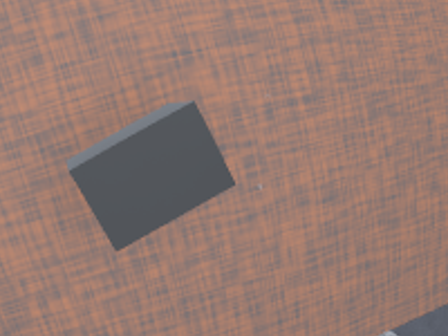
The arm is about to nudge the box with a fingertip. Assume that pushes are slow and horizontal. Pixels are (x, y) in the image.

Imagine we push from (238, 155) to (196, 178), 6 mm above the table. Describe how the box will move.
It slides, and turns clockwise by about 15° (seen from above).
